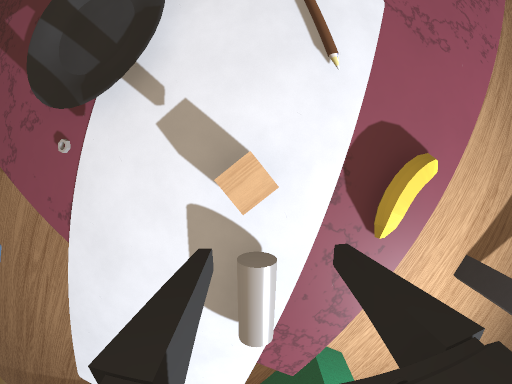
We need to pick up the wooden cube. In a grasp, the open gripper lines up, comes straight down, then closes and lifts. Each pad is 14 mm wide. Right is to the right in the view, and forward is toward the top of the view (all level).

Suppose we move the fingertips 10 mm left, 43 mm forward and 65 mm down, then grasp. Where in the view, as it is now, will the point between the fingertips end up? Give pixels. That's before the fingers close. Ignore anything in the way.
(255, 174)

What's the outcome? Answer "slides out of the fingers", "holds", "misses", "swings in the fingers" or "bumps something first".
holds
